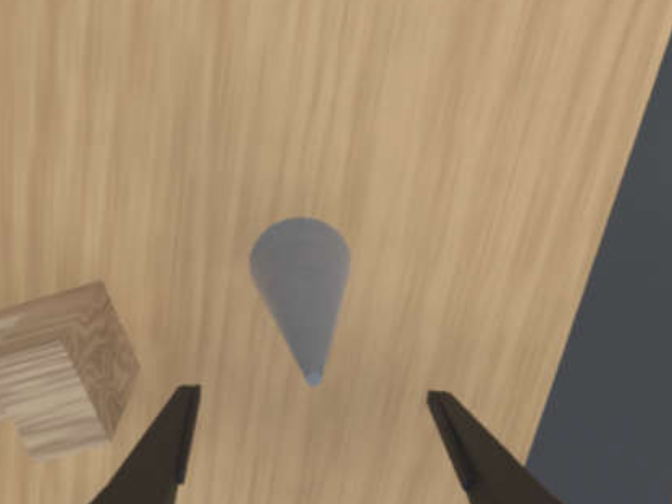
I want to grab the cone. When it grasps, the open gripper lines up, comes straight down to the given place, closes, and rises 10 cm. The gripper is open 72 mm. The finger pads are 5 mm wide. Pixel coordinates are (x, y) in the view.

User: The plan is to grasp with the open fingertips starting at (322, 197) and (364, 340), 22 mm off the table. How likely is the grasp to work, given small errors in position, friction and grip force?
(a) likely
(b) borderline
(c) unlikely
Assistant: c
